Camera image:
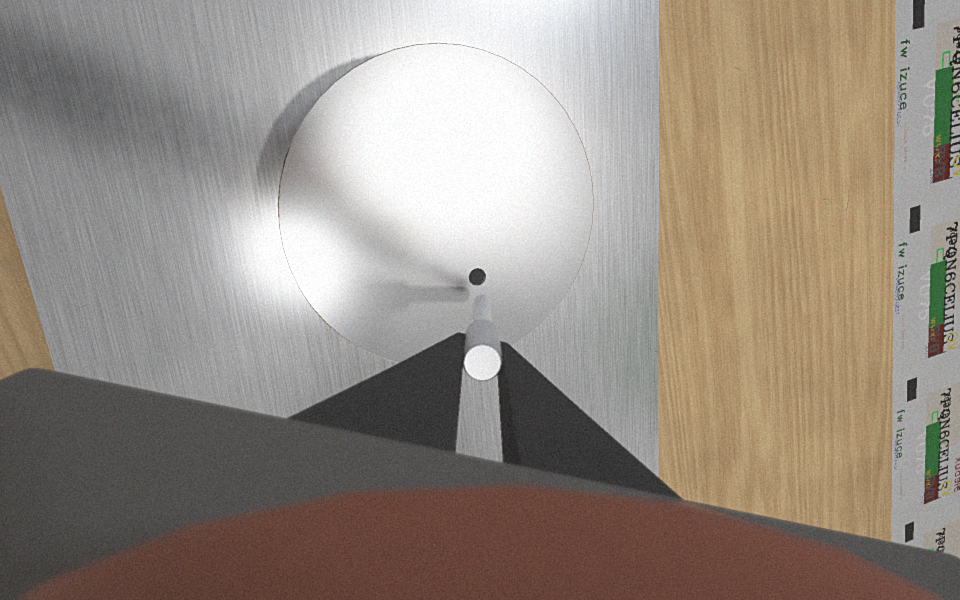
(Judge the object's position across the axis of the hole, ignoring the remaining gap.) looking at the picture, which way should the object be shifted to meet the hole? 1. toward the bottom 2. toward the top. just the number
2
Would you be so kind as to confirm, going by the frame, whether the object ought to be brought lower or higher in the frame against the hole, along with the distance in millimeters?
Higher, 6.1 mm
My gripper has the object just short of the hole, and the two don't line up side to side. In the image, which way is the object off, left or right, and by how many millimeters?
Left, 2.3 mm
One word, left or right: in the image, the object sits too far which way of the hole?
left
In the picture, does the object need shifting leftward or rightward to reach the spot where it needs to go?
It needs shifting rightward.
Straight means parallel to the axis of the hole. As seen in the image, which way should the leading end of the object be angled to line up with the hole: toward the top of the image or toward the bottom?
top
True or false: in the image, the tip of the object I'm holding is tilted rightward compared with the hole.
True
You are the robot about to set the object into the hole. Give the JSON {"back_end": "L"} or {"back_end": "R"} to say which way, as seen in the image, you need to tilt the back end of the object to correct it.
{"back_end": "R"}
